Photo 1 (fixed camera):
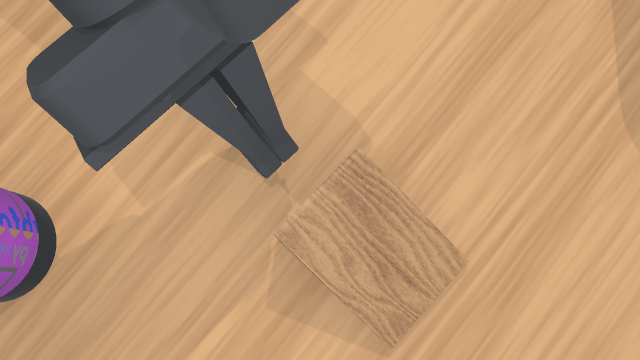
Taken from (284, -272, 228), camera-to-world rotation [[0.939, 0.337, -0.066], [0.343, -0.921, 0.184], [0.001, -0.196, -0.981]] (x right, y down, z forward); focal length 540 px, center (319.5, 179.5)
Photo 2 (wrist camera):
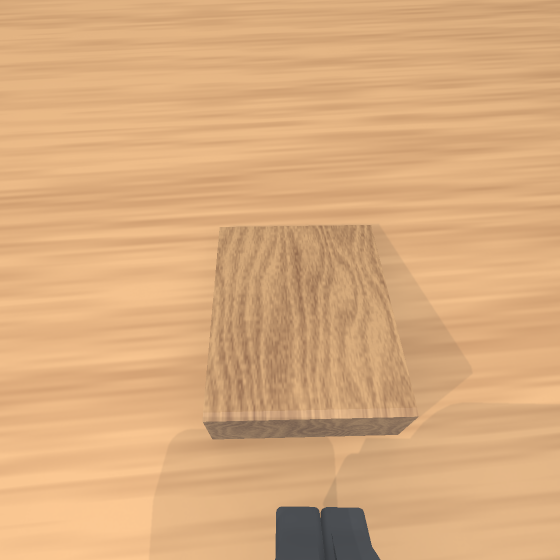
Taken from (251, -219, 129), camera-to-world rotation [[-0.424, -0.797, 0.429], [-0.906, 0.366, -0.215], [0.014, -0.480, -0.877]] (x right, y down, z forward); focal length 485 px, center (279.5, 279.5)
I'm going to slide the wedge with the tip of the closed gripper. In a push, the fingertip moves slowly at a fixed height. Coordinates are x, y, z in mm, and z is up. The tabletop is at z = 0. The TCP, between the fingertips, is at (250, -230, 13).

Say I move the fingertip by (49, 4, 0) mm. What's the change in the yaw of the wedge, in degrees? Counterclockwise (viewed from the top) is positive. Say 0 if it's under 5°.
-31

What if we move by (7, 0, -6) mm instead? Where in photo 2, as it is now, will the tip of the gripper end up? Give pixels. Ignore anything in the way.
(303, 493)
